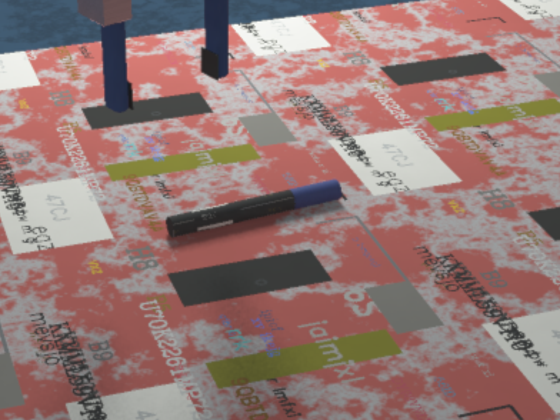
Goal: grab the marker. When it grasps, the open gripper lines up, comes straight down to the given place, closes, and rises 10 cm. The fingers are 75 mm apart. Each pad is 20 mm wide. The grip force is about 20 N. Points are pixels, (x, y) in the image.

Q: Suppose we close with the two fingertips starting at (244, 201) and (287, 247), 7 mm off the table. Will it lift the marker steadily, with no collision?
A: Yes
